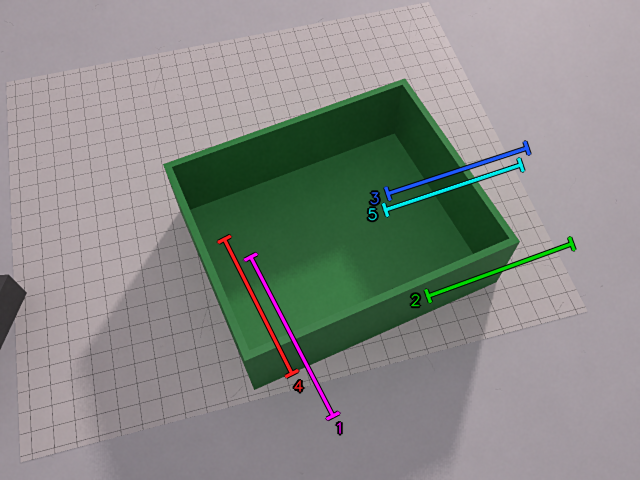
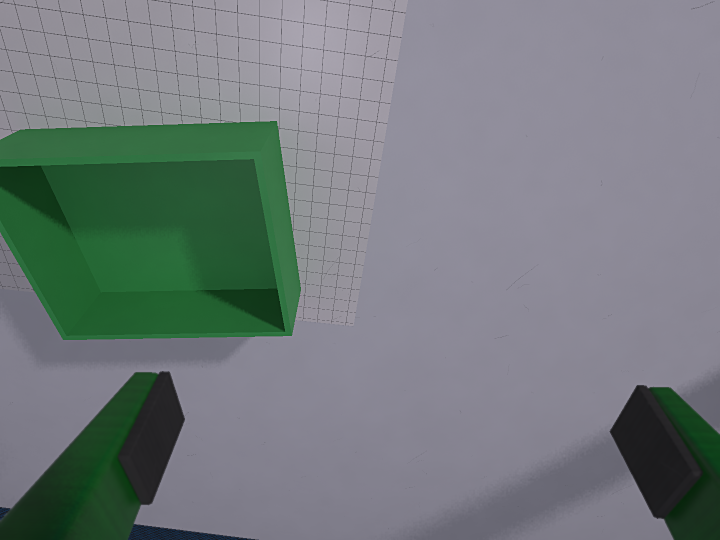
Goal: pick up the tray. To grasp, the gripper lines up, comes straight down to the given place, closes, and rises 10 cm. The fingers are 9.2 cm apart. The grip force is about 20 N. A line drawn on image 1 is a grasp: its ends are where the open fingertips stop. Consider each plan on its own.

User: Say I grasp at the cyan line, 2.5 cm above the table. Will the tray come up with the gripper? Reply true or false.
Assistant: true

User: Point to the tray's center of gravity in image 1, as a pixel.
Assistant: (333, 231)

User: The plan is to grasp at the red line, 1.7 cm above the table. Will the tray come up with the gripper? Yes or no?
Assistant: Yes

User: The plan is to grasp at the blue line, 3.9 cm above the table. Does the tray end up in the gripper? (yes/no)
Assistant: yes
